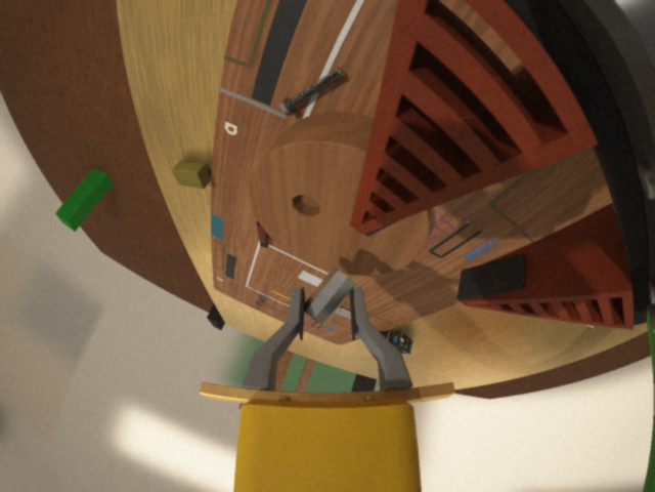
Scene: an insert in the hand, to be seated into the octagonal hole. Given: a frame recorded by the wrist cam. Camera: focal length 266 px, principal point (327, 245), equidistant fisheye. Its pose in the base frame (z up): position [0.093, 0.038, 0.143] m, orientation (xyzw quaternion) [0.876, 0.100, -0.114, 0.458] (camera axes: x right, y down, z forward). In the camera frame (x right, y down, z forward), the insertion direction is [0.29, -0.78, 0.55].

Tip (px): (345, 276)
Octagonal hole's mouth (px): (305, 207)
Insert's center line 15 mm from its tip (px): (328, 297)
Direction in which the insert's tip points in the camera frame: [0.62, -0.78, 0.11]
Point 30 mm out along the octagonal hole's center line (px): (287, 244)
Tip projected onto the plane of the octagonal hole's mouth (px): (359, 229)

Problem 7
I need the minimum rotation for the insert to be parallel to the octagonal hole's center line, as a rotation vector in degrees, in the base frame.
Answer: [-24, 22, 0]

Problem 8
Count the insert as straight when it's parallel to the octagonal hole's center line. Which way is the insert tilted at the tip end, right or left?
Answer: Right

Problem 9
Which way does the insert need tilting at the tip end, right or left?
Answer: Left

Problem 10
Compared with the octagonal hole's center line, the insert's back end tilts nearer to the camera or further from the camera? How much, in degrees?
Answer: 28 deg further

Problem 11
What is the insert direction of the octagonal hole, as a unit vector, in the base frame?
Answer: [0.00, 0.00, -1.00]

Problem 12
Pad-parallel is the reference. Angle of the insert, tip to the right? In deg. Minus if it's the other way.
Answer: 38

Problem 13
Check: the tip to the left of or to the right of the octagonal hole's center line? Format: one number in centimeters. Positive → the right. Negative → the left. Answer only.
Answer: 3.66

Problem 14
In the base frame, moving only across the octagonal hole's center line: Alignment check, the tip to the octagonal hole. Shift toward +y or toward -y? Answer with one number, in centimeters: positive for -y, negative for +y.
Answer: -0.71

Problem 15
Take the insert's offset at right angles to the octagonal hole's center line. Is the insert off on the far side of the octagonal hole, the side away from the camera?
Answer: Yes
